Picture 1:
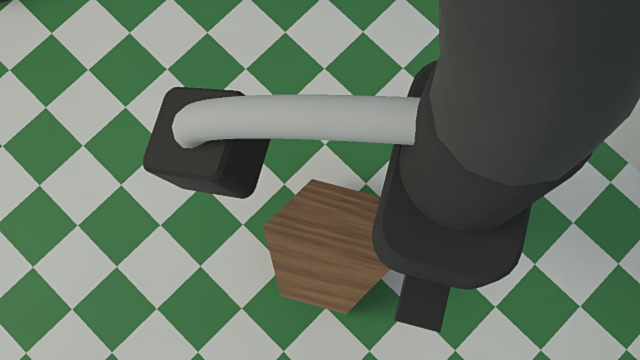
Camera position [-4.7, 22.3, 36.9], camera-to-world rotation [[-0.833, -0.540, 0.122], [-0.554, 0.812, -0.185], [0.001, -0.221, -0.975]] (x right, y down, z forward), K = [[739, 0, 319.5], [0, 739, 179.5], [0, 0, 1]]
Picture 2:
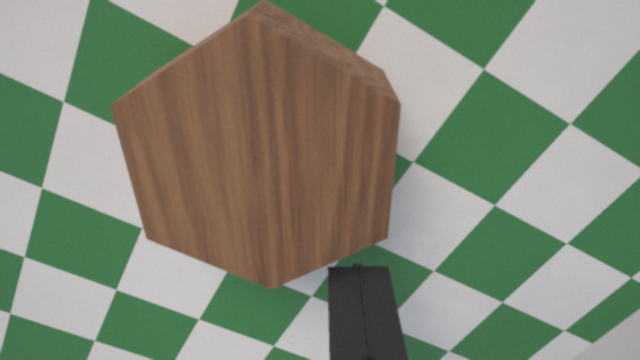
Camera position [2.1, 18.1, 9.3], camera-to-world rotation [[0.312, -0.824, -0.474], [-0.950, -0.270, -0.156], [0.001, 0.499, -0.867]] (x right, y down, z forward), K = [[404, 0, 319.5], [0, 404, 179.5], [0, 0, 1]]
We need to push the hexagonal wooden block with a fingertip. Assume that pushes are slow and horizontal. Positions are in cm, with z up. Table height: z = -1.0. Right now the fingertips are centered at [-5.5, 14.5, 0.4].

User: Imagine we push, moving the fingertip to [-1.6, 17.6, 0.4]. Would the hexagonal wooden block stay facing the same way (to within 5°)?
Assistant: No

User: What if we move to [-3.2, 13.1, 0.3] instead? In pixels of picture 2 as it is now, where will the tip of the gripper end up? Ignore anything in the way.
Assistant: [431, 227]
